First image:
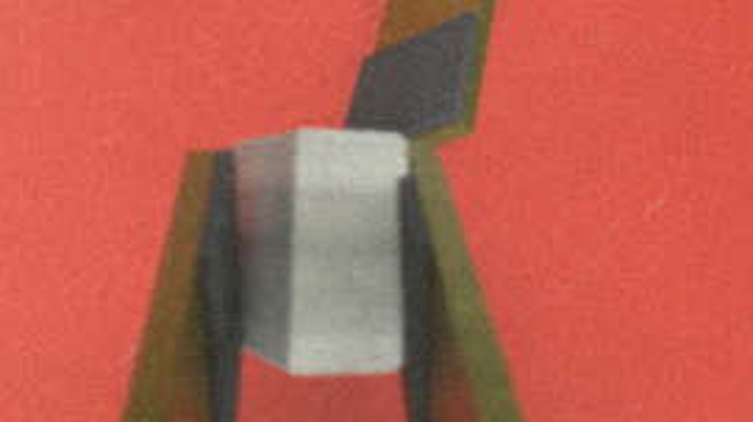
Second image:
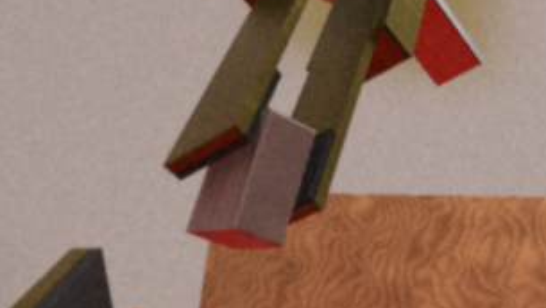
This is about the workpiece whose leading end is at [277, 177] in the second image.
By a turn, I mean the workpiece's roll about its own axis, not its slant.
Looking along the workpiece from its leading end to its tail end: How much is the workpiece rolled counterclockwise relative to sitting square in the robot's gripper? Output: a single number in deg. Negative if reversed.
18.1
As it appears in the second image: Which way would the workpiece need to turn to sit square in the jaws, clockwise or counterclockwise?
Clockwise
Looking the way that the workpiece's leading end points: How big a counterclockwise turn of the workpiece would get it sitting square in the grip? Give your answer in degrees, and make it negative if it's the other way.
18.1
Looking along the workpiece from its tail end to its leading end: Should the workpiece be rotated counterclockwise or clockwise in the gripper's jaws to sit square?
Counterclockwise
